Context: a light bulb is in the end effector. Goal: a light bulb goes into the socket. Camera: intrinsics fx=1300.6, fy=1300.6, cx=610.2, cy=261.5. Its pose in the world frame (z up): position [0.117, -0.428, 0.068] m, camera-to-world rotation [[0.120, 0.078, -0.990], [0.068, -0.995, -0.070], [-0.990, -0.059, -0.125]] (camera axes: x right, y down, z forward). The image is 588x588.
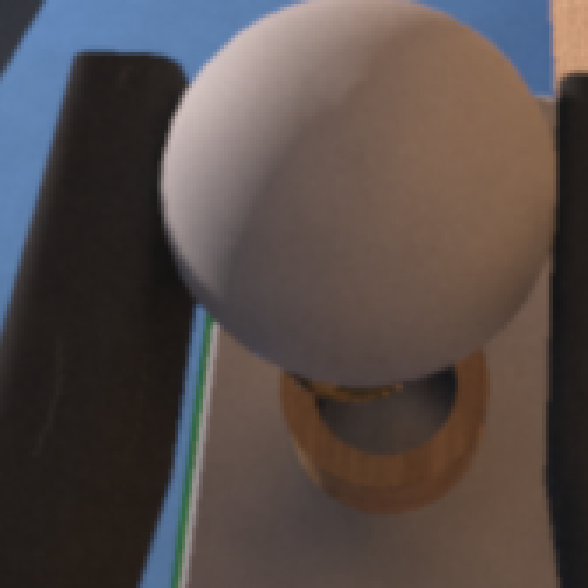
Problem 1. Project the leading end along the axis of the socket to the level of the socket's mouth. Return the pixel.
[364, 414]
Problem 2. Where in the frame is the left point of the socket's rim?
[313, 382]
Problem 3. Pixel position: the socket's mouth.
[386, 384]
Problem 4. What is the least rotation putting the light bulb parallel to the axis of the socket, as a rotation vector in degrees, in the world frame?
[2, -4, 1]
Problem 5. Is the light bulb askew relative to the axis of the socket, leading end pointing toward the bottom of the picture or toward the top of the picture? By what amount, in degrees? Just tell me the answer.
1° up
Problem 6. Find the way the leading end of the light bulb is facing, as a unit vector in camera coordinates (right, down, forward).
[-0.21, 0.33, 0.92]
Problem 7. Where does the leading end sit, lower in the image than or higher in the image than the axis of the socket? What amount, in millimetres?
4.0 mm lower
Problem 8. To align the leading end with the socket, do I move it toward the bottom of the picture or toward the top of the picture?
Up
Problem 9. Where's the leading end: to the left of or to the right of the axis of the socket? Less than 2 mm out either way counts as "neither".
Left
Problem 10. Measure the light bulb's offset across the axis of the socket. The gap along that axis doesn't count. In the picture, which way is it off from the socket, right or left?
left
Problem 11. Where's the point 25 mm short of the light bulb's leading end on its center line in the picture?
[361, 240]
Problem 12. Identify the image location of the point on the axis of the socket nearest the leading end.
[378, 290]
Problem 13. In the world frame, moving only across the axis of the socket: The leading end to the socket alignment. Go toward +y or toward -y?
+y
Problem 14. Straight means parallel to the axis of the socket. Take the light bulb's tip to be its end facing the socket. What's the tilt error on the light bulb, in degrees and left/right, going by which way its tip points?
4° left
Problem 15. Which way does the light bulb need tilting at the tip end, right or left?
Right
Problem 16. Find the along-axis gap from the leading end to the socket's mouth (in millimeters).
36.4
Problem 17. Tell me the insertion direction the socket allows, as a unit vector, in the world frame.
[-0.90, -0.43, 0.00]
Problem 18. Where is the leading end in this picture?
[351, 325]
